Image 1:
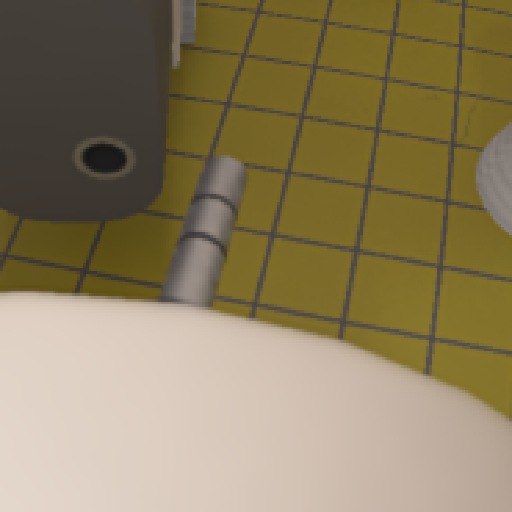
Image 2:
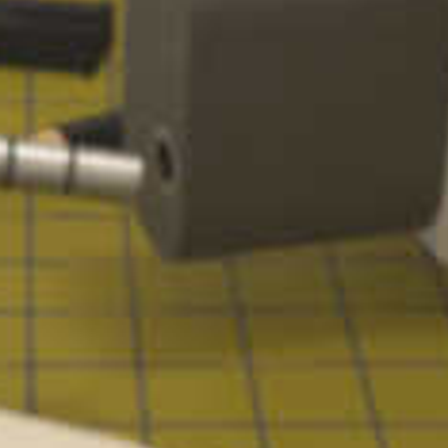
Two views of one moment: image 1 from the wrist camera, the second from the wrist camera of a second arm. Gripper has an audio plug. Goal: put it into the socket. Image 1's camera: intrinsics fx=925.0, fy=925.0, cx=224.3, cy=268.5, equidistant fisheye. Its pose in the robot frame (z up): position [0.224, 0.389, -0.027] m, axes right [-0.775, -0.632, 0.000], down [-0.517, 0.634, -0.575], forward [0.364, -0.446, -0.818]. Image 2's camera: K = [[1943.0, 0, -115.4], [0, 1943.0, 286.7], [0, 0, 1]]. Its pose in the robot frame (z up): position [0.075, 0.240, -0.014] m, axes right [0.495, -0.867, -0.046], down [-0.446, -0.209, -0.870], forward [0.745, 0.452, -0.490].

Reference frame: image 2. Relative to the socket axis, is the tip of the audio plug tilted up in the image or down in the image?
Down
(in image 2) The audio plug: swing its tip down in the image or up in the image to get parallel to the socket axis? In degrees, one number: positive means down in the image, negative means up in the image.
-14
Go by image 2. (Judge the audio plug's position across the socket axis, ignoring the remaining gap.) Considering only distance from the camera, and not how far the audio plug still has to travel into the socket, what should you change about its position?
Move it farther from the camera
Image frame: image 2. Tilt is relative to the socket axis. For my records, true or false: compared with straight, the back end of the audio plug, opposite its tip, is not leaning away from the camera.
False
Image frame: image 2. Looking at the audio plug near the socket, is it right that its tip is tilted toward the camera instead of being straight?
Yes
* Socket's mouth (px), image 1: (104, 158)
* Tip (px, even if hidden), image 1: (226, 170)
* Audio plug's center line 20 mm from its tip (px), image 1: (195, 271)
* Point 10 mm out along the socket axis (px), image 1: (98, 210)
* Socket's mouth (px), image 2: (164, 161)
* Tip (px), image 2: (143, 181)
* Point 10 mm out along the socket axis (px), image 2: (92, 170)
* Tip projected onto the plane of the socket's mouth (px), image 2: (208, 173)
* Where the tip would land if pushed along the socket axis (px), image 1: (226, 125)
